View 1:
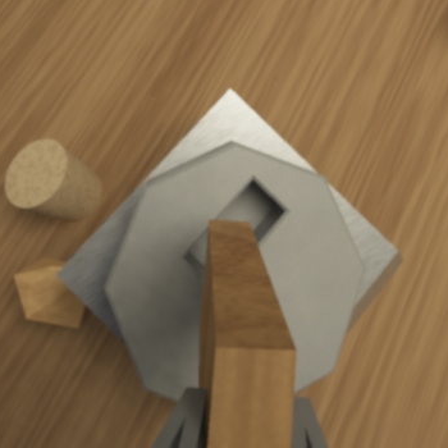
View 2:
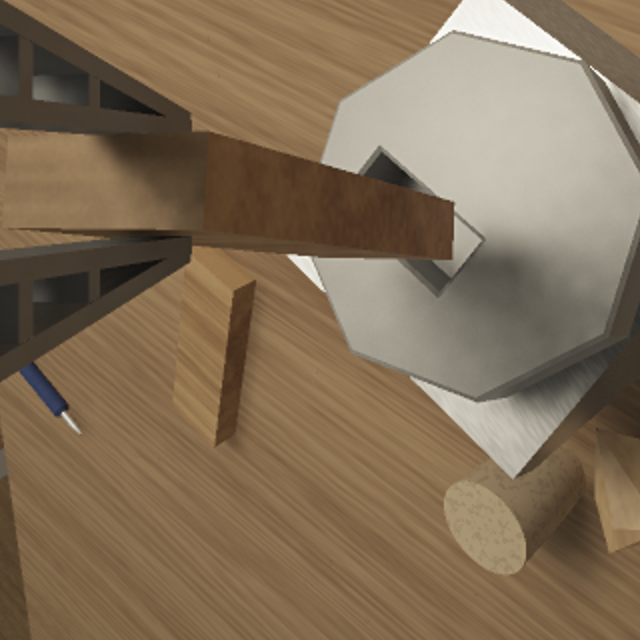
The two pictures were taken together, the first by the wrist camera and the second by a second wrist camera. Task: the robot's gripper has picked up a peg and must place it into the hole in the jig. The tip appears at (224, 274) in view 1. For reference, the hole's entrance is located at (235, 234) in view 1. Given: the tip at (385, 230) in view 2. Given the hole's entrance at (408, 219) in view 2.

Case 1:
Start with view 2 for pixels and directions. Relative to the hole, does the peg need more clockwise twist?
Yes.

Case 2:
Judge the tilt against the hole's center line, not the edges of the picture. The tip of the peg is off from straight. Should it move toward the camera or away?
toward

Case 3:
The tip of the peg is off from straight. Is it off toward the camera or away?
away

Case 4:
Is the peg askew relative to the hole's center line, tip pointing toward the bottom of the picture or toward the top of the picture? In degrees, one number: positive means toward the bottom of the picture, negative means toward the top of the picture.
-1

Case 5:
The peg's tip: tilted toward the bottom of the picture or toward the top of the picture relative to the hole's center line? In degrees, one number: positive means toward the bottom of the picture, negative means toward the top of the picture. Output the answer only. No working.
-1

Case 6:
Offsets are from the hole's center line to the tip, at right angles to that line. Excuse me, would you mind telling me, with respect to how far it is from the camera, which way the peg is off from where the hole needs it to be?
Too near the camera

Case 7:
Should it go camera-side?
No.
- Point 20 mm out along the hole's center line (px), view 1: (241, 247)
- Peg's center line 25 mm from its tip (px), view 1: (228, 305)
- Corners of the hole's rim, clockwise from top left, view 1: (253, 179), (286, 211), (217, 292), (183, 258)
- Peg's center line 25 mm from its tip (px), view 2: (331, 220)
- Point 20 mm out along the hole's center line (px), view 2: (370, 210)
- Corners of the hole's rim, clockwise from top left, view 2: (379, 150), (480, 239), (438, 292), (340, 201)
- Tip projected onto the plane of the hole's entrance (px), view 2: (432, 240)
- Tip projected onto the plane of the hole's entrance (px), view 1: (219, 254)

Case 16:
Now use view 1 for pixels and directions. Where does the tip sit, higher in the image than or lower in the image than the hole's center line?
Lower

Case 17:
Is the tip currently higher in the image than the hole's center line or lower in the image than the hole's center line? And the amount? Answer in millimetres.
5.7 mm lower
